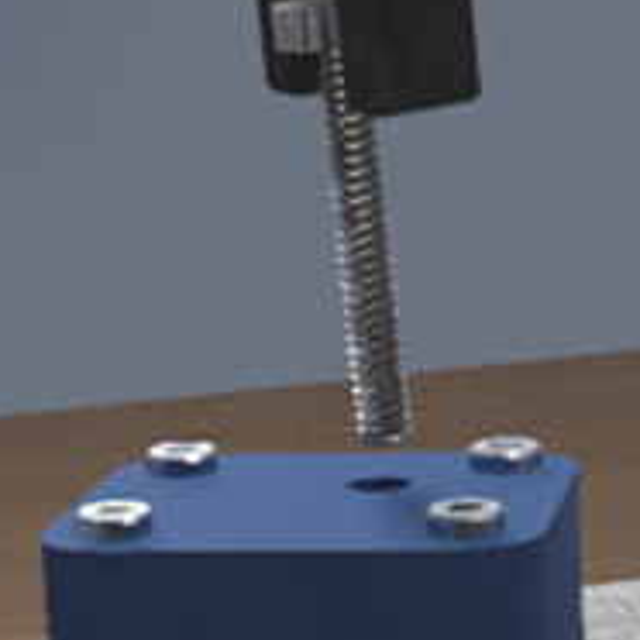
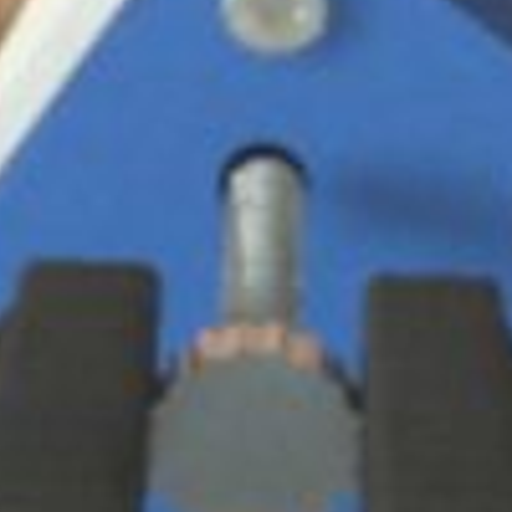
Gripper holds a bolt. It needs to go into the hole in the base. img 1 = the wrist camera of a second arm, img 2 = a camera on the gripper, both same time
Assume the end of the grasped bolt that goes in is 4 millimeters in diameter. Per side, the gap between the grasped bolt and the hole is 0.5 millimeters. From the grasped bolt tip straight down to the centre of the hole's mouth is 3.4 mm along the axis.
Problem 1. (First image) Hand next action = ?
Tilt the bolt's back end 3.4 deg right and 3.5 deg farther from the camera, pivoting on its leading end. Shift the bolt 0.7 mm left. Then slide it straight in.
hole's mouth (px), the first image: (378, 484)
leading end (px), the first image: (386, 439)
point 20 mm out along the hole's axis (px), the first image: (365, 218)
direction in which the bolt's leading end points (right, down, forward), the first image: [0.14, 0.95, 0.27]
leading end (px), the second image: (266, 191)
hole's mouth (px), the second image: (264, 186)
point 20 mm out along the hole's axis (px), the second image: (244, 295)
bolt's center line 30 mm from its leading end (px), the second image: (256, 422)
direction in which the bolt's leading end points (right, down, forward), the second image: [-0.09, -0.34, 0.94]
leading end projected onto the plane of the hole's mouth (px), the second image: (269, 174)
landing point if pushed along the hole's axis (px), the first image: (388, 483)
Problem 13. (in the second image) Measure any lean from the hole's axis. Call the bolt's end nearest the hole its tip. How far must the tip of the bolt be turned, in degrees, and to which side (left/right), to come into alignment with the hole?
2.4 degrees, right
